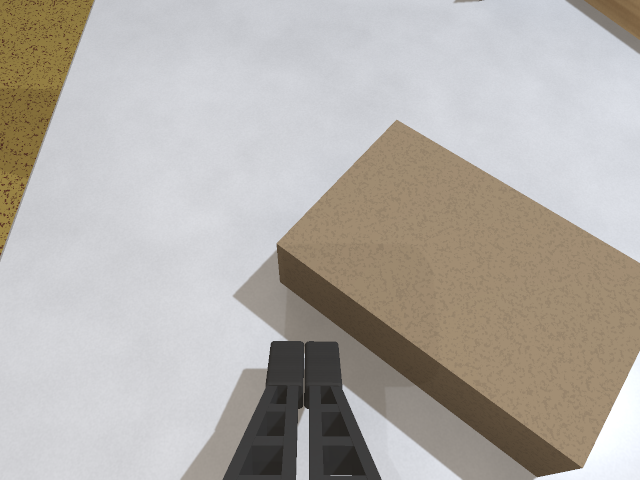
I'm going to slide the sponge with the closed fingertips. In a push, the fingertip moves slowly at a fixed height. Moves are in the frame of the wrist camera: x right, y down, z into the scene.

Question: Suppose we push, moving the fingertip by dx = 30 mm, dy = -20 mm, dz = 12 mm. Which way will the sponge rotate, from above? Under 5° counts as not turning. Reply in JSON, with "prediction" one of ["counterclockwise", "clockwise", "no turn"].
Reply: {"prediction": "clockwise"}

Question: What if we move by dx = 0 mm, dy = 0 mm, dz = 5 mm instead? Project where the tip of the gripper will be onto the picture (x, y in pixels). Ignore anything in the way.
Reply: (305, 347)
